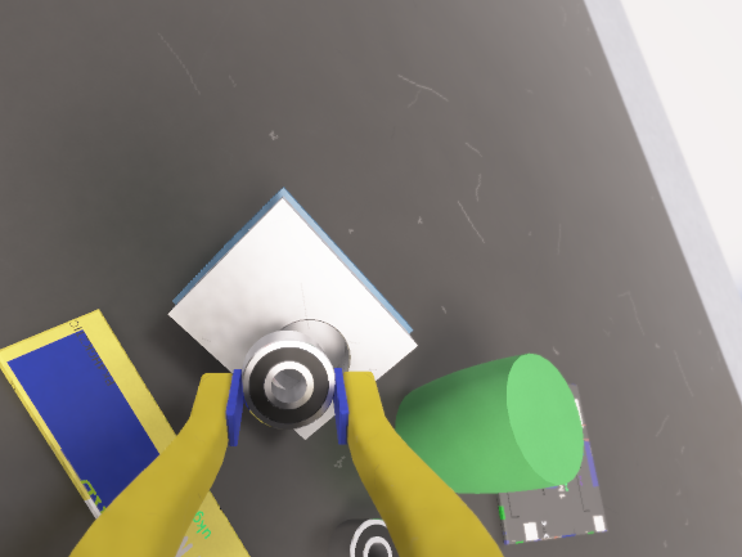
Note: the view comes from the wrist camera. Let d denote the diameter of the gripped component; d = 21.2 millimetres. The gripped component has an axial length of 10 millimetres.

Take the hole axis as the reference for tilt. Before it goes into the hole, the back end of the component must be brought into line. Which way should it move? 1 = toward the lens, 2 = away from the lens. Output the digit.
2
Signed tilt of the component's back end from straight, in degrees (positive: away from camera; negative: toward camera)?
-7°
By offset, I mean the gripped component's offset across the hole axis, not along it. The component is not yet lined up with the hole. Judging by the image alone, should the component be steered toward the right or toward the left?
Toward the right
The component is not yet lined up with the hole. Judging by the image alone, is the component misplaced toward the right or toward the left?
Toward the left
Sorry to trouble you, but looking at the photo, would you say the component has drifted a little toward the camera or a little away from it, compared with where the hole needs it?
toward
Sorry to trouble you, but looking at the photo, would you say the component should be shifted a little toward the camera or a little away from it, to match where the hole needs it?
away
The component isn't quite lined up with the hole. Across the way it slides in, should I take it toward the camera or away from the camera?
away
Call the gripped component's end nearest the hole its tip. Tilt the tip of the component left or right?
Right
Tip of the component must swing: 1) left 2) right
2
